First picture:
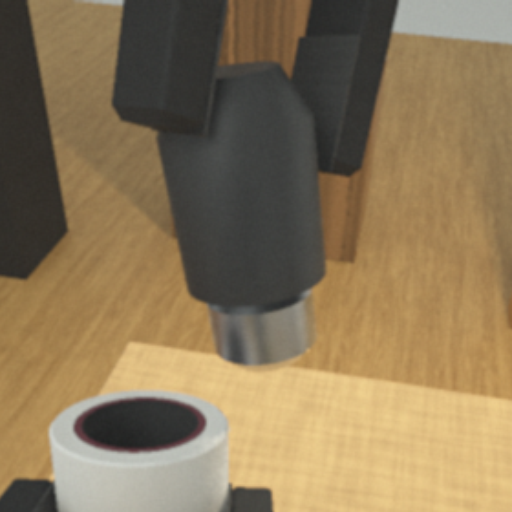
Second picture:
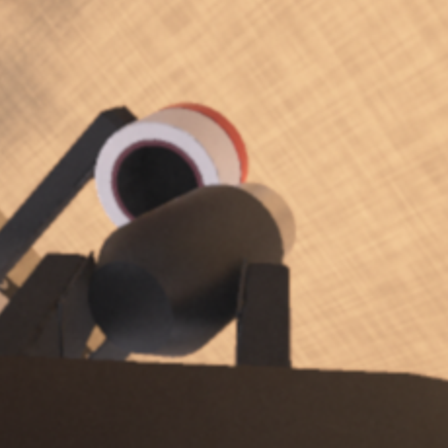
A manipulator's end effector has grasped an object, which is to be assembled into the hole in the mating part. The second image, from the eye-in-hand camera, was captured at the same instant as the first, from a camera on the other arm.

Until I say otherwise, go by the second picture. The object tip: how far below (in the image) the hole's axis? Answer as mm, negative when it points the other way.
3.8
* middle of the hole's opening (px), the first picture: [140, 422]
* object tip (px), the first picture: [267, 354]
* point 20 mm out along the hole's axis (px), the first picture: [134, 298]
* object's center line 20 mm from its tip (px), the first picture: [251, 240]
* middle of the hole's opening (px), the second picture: [157, 187]
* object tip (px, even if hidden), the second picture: [260, 222]
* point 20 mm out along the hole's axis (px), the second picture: [117, 217]
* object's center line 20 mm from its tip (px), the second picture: [210, 255]
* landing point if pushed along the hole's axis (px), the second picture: [268, 210]
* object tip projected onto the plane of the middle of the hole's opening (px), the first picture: [266, 393]
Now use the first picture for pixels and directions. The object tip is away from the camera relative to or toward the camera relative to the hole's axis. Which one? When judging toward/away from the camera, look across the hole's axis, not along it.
away
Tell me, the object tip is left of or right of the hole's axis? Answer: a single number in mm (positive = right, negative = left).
20.8
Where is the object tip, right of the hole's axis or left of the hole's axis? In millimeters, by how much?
right, 20.8 mm
